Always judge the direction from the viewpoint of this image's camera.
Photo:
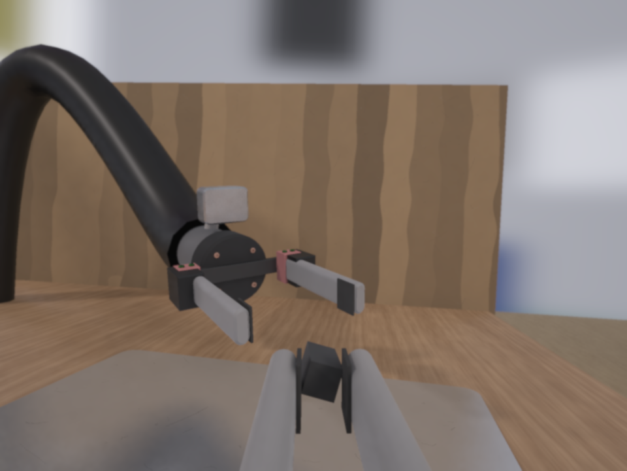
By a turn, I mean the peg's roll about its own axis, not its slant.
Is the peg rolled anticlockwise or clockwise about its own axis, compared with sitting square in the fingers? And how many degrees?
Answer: Clockwise, 17 degrees
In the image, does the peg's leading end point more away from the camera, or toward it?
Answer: Away
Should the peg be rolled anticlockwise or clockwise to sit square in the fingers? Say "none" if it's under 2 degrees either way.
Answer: Anticlockwise
